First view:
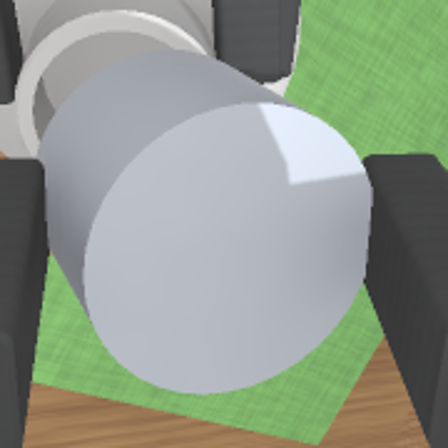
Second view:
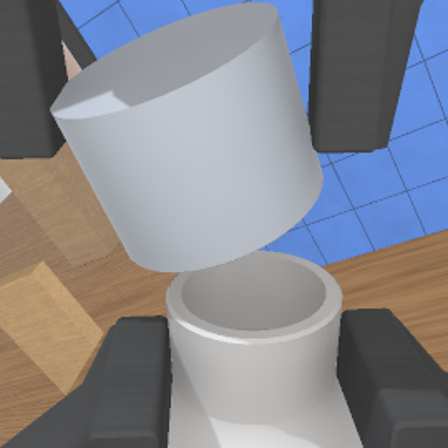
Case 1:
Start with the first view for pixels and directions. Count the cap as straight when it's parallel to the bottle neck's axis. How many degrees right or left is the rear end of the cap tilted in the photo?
18° right.
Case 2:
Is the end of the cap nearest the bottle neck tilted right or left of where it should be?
left
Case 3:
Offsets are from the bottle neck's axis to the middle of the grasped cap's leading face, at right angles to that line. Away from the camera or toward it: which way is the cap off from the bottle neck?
away
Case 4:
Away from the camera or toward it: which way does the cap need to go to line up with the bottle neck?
toward
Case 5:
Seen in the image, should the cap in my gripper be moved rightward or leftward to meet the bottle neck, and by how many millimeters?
Leftward, 4.9 mm
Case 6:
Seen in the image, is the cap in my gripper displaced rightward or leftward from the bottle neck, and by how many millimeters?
Rightward, 4.9 mm
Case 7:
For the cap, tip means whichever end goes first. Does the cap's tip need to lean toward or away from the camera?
It needs to lean toward the camera.
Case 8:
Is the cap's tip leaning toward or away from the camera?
It's leaning away from the camera.
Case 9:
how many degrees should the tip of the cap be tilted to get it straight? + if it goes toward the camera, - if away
+6°
